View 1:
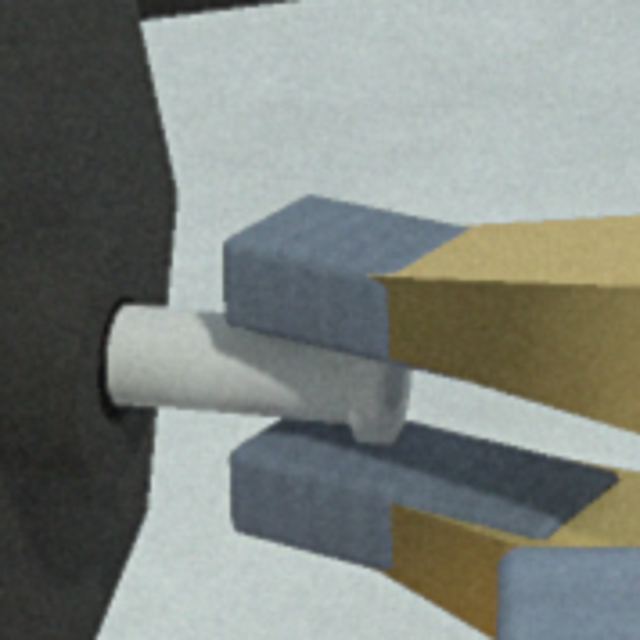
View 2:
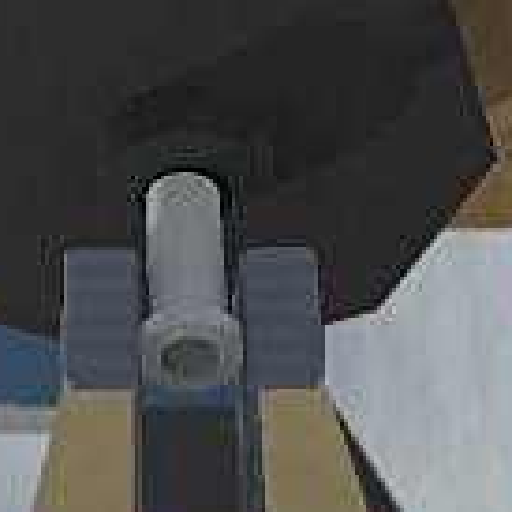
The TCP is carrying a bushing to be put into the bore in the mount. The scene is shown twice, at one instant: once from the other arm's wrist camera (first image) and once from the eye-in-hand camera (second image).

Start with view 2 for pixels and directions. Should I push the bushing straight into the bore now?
Yes. It's lined up and straight, so guide it straight in.

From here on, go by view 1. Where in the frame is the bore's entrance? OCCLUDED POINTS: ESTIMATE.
[120, 359]

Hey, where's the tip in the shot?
[124, 354]

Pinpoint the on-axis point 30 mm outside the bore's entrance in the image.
[536, 398]

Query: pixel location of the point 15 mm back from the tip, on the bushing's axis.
[329, 371]

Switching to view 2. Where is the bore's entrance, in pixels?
[185, 199]

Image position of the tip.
[183, 199]

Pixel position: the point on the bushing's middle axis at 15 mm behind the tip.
[188, 317]

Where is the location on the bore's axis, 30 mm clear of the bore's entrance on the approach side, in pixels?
[201, 455]

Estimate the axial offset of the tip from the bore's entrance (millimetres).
0.2 mm

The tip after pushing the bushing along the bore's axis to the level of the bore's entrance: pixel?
[183, 197]

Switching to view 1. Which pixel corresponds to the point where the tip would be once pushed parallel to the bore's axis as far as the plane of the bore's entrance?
[122, 354]
